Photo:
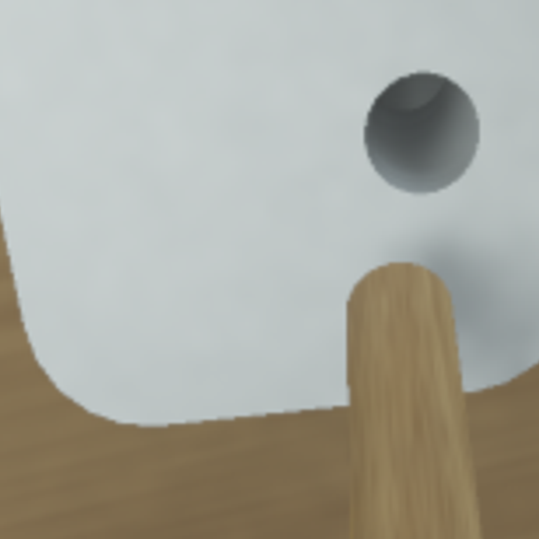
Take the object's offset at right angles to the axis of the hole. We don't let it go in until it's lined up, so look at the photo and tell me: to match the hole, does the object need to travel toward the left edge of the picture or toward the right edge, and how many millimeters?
Toward the right edge, 1.9 mm

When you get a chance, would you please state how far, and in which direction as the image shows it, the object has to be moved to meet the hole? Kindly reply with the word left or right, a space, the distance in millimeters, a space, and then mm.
right 1.9 mm

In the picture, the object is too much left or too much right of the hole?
Too much left

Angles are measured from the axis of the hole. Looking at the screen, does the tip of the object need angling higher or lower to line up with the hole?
Lower

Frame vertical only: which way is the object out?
Toward the bottom

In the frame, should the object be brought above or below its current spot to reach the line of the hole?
Above
